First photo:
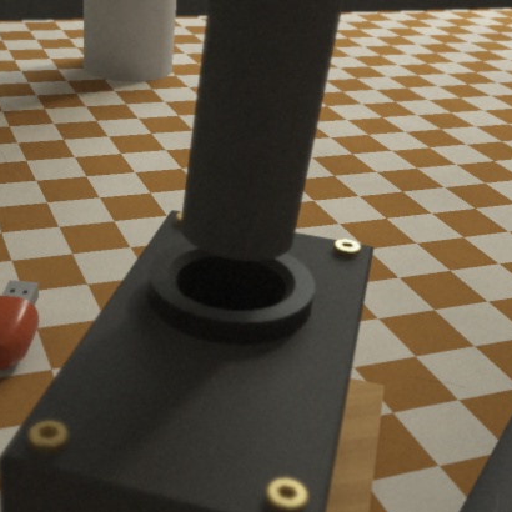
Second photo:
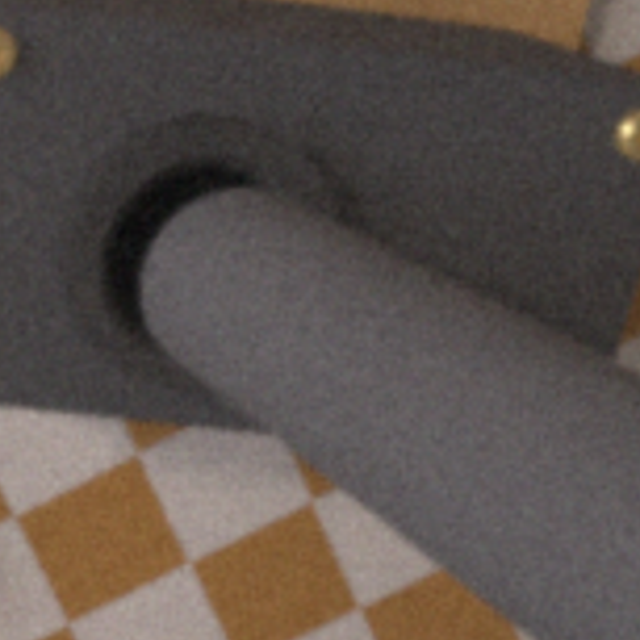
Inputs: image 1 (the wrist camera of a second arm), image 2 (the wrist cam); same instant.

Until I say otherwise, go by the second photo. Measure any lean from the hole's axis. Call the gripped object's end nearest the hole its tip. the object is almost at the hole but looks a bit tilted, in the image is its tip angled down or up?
its tip is angled down.
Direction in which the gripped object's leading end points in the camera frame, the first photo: [-0.10, 0.84, 0.53]
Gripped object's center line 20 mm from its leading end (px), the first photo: (254, 126)
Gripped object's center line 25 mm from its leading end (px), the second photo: (334, 345)
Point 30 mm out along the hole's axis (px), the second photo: (316, 343)
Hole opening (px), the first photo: (231, 276)
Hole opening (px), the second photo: (205, 259)
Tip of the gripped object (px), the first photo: (236, 232)
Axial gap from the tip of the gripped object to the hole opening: 9.2 mm
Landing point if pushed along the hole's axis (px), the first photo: (231, 276)
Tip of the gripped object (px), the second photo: (236, 283)
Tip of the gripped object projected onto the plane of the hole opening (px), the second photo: (205, 259)
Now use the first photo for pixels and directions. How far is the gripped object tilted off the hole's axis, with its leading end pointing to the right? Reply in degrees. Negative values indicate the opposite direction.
-2.7
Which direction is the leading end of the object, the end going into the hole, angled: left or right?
left
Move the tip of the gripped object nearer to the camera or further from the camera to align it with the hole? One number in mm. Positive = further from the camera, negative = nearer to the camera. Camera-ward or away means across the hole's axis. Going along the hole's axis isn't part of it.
0.0
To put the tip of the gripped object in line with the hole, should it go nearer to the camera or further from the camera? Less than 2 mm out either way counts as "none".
none
